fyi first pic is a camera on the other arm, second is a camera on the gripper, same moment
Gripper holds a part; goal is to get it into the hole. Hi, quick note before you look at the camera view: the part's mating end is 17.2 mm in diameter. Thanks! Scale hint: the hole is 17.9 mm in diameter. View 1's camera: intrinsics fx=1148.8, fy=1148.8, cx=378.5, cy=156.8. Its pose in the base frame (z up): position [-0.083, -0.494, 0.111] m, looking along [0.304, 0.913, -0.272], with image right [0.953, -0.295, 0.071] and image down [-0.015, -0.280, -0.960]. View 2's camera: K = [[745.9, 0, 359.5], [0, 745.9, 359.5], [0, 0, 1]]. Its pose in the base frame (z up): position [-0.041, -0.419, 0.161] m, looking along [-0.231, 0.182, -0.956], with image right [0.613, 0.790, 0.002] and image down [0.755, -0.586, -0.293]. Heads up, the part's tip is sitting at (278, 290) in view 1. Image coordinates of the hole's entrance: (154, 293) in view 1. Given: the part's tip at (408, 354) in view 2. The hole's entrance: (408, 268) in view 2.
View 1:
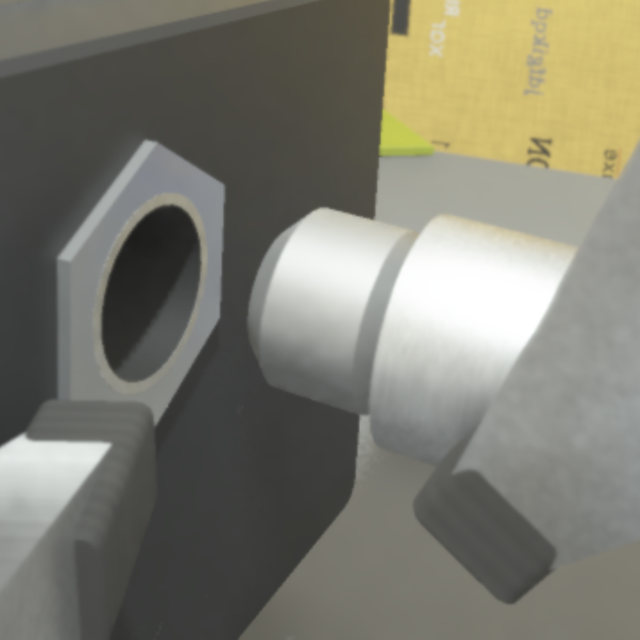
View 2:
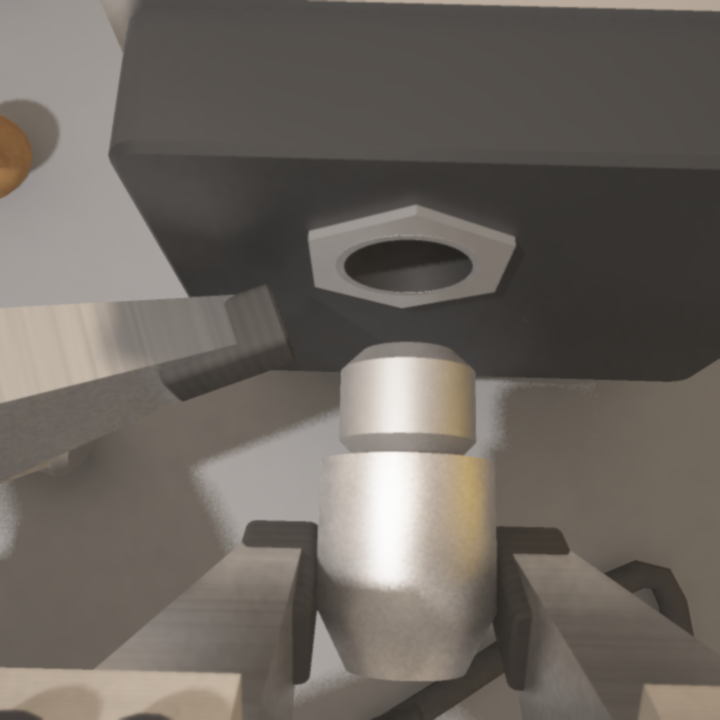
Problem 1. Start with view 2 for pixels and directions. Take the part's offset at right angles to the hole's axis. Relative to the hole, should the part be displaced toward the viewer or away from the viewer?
Away from the viewer
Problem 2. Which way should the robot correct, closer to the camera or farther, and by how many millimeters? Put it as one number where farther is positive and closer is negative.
+3 mm
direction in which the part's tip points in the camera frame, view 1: [-0.92, -0.22, 0.33]
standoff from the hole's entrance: 14 mm
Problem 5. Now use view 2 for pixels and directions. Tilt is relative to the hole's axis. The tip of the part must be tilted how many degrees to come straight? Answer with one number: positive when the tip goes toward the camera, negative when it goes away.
-3°
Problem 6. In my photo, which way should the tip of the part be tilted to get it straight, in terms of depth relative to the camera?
Away from the camera
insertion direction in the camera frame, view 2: [0.03, -0.96, 0.29]
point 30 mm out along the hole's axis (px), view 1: (439, 362)
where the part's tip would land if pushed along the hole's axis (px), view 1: (154, 261)
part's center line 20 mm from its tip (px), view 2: (406, 511)
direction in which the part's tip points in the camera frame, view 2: [0.02, -0.97, 0.24]
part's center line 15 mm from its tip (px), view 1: (427, 333)
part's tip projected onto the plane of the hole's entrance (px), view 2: (409, 257)
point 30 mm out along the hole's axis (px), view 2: (405, 484)
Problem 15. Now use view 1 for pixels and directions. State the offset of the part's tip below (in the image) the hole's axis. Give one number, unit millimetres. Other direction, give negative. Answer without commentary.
-3
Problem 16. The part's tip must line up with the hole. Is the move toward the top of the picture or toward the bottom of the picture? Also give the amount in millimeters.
3 mm down
